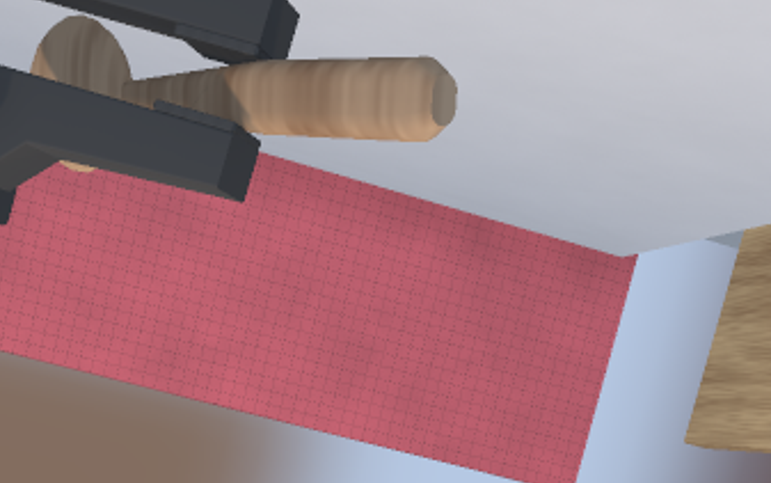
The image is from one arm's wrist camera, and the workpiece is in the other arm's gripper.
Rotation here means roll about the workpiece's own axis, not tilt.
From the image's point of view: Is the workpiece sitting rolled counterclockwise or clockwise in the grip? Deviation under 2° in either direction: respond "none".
Counterclockwise
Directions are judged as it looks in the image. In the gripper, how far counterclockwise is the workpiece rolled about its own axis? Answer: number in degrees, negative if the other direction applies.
18
